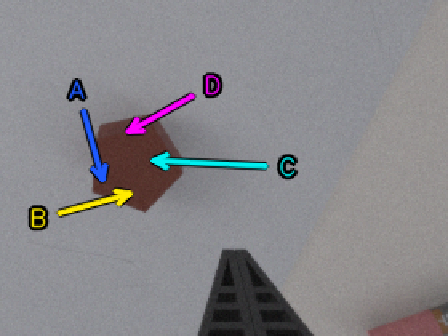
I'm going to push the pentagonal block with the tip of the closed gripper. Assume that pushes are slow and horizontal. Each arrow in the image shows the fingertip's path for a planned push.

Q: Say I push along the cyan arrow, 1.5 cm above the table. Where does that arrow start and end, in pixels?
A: From [265, 166] to [153, 160]

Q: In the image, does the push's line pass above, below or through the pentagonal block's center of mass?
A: Through it

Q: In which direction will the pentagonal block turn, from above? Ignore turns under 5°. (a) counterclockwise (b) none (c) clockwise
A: b
